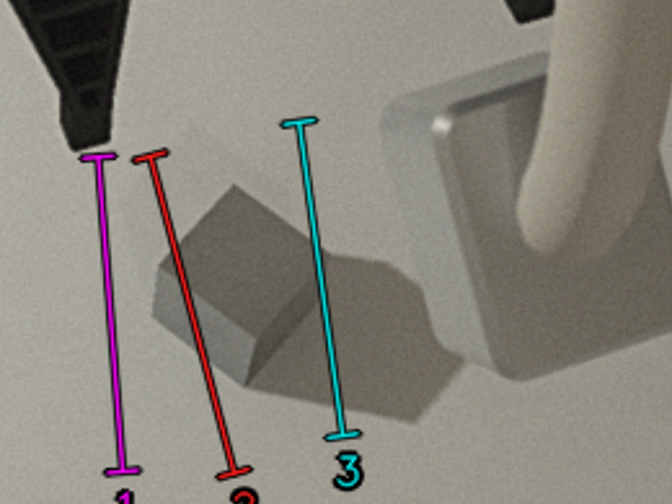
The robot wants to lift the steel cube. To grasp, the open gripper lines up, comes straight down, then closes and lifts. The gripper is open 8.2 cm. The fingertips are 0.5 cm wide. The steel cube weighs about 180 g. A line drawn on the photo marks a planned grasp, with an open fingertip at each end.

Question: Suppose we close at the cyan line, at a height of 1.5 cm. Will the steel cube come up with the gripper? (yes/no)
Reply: no
